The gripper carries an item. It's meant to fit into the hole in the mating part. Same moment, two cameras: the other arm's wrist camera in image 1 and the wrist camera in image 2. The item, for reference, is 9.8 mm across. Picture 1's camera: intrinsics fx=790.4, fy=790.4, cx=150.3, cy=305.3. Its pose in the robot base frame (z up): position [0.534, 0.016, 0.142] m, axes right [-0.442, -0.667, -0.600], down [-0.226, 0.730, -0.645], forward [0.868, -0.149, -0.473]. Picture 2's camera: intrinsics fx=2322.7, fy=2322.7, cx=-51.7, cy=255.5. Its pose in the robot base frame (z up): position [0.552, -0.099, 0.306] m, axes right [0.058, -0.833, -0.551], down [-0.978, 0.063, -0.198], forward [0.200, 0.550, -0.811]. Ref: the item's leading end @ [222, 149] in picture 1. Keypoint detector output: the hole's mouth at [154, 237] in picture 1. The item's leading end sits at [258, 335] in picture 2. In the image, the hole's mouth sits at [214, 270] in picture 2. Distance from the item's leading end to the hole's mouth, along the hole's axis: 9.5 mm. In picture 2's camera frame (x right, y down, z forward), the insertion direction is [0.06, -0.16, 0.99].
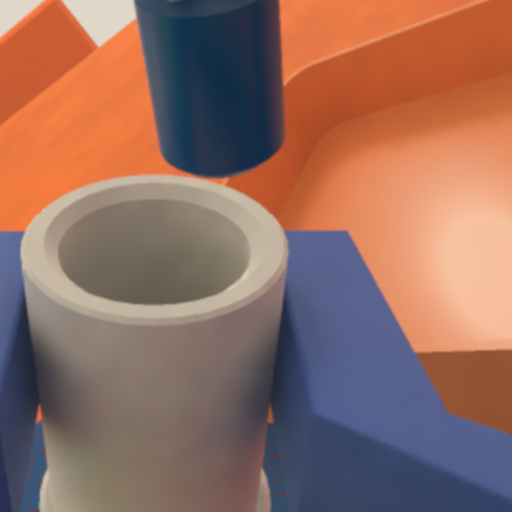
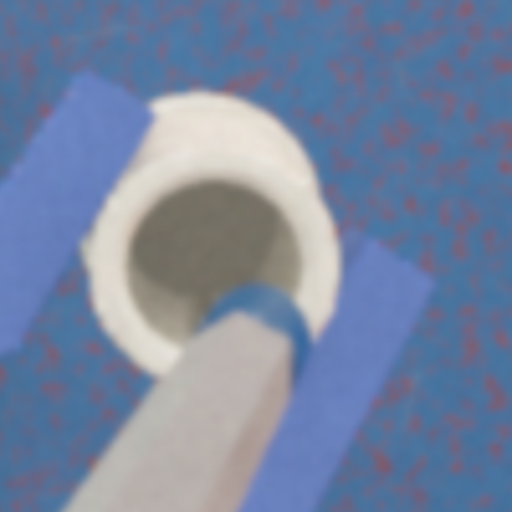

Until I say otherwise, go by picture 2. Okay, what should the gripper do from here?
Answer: Swing the item's rear end 10° to the right, pivoting on its leading end. Move the item 4 mm to the left and 4 mm toward the top of the picture. Then slide it straight in.
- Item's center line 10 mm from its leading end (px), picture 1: [209, 28]
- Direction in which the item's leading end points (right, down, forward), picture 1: [0.16, 0.71, 0.69]
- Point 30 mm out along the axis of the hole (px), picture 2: [232, 330]
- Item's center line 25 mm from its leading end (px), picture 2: [223, 396]
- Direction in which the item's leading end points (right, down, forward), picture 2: [0.24, -0.16, 0.96]
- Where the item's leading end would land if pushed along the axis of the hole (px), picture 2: [252, 316]
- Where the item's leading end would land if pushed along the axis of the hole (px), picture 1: [217, 249]
